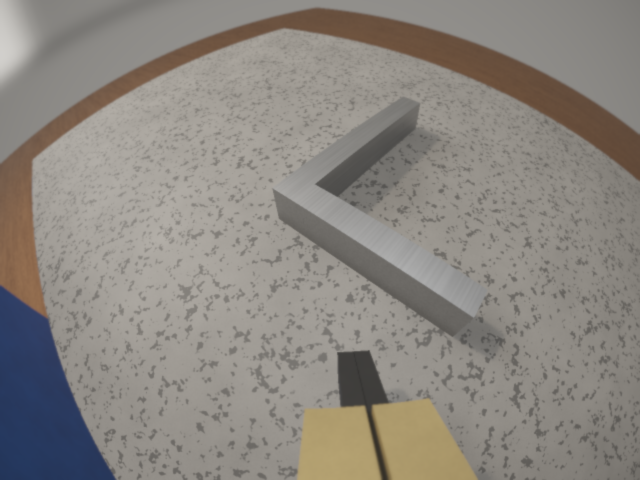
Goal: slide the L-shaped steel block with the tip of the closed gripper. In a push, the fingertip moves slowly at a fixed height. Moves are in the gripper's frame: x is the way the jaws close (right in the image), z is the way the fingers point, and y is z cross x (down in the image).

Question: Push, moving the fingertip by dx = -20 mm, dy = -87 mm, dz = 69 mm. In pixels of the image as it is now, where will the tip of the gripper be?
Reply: [307, 187]

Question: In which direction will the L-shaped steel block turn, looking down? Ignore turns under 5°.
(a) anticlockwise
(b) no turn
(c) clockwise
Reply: c
